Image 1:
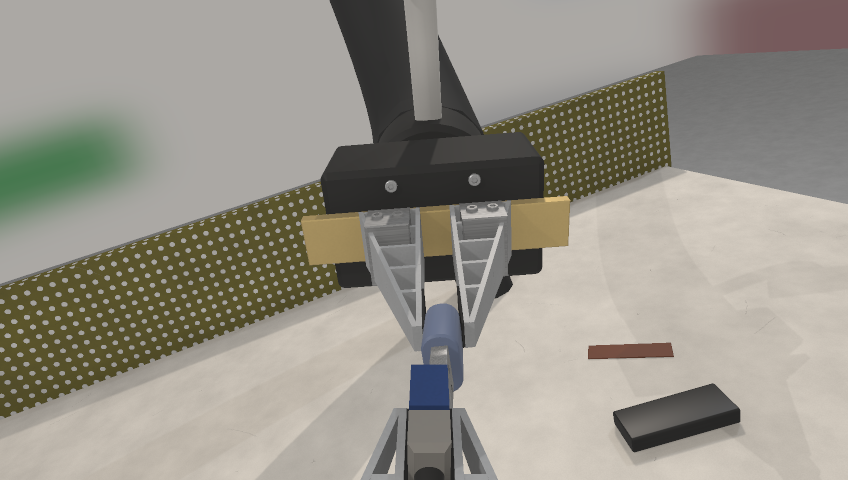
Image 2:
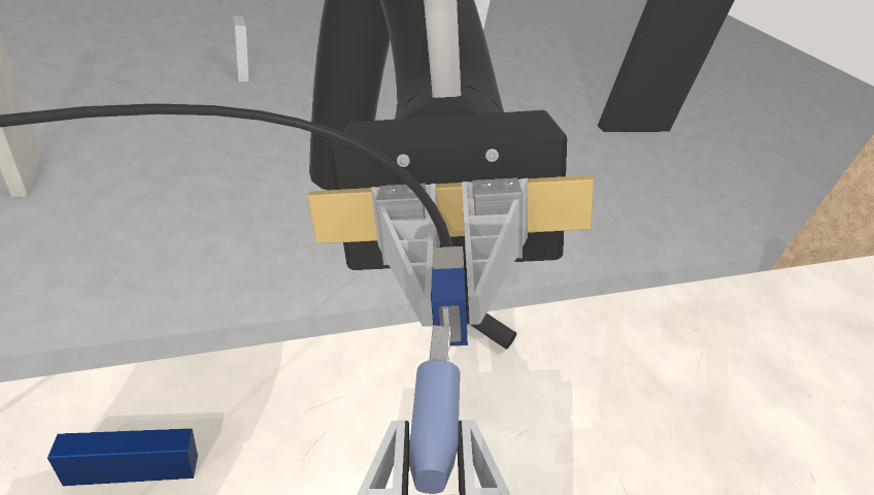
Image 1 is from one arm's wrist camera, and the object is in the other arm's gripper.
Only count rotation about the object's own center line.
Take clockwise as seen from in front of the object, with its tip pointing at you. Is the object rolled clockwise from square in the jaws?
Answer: no
